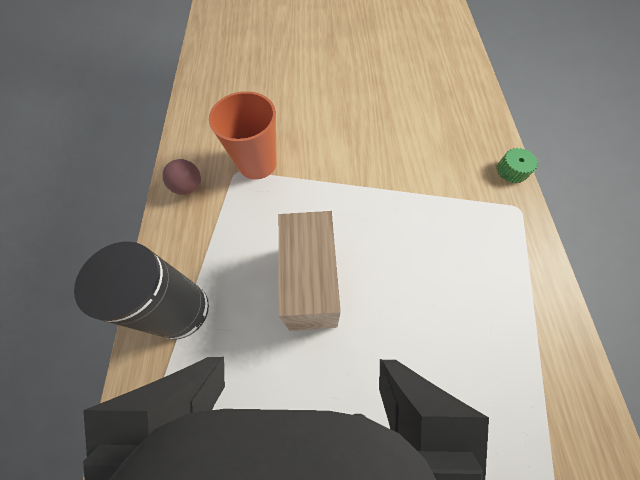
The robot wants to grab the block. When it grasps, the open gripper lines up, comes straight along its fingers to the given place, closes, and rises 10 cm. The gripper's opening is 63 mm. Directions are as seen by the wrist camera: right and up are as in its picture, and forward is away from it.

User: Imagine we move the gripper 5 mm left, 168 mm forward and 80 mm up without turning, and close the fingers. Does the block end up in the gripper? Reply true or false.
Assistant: false

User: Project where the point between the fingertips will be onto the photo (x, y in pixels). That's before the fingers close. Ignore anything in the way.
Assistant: [307, 212]

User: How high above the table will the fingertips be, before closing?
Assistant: 104 mm

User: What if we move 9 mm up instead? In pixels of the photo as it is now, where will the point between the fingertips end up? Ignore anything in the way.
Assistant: [302, 349]

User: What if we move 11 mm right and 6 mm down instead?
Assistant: [327, 387]

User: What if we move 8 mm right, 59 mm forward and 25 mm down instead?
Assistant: [320, 372]

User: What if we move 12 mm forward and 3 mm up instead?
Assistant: [303, 354]

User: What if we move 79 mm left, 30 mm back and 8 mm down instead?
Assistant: [39, 440]

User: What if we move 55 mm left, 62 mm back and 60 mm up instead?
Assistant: [18, 210]

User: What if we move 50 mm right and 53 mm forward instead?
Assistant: [393, 333]

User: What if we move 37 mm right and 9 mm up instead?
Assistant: [392, 350]
